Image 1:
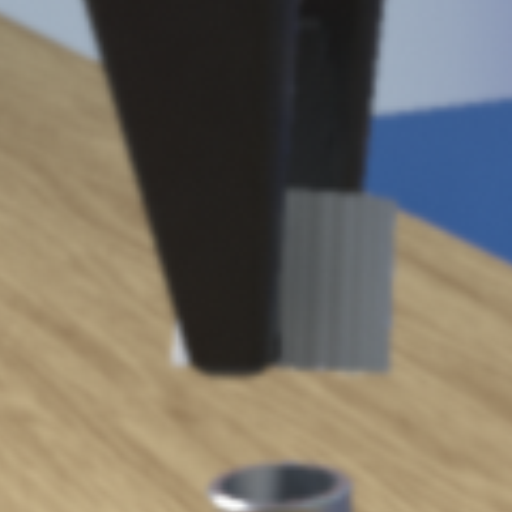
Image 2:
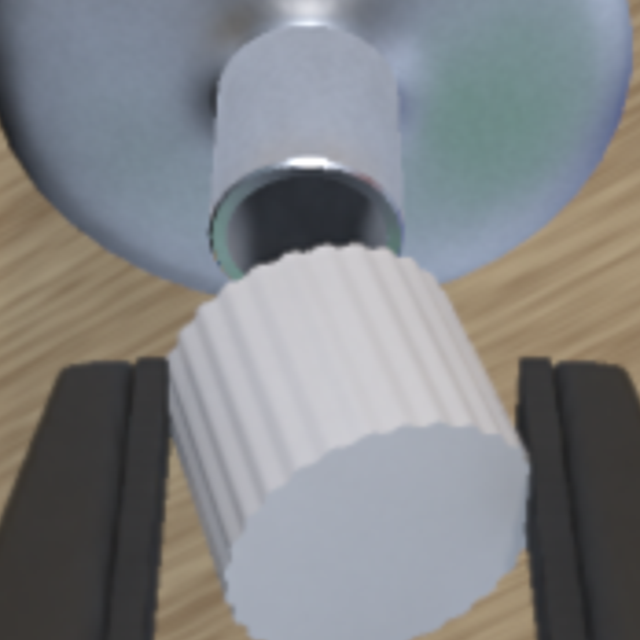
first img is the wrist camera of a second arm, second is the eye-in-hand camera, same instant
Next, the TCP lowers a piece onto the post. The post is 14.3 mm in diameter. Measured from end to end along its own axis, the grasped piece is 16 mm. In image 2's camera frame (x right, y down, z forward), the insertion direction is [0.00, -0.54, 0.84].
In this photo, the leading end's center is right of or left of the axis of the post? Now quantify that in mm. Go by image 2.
0.2 mm right

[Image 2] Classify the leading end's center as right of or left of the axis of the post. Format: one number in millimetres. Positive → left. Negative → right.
-0.2

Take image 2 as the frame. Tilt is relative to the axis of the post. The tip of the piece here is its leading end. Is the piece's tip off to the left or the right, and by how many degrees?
The left, 17.4°

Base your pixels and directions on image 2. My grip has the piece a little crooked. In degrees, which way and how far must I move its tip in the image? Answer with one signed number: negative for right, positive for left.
-17.4°
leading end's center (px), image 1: (281, 369)
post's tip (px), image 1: (279, 483)
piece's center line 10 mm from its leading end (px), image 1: (285, 263)
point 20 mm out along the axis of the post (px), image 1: (268, 282)
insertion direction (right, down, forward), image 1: [0.03, 0.90, 0.43]
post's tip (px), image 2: (306, 237)
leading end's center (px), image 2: (309, 361)
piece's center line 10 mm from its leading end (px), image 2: (354, 470)
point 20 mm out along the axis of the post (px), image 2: (304, 448)
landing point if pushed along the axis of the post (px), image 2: (310, 246)
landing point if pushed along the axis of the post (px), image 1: (287, 483)
